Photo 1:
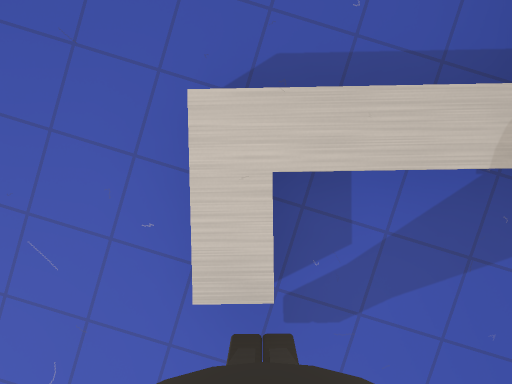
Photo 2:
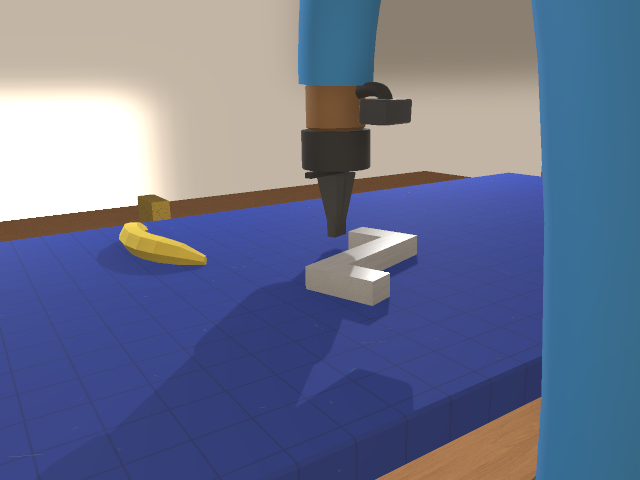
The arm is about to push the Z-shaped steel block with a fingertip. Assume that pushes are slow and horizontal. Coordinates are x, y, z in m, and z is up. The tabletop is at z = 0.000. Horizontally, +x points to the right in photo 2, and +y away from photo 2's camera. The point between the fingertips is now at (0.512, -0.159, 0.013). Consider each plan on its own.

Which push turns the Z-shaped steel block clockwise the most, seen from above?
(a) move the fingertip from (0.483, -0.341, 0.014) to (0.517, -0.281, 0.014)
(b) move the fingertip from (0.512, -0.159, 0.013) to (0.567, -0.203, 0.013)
(b)
